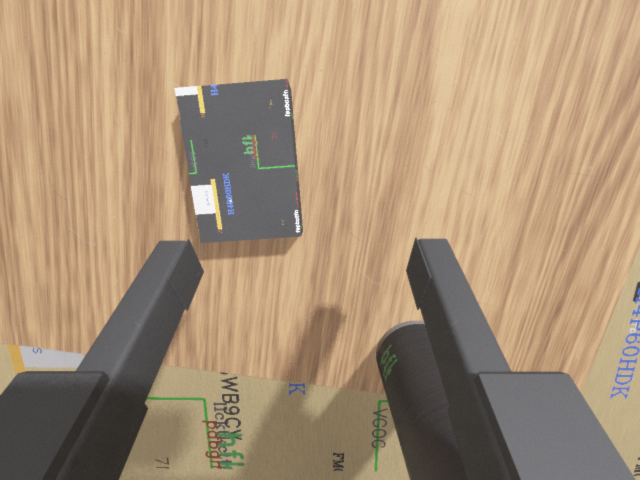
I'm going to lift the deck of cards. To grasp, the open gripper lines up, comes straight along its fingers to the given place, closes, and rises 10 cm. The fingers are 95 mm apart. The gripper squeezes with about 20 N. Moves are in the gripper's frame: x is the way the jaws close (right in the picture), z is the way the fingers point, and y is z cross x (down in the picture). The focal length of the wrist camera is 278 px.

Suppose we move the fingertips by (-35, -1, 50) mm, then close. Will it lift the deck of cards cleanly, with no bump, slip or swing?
Yes.
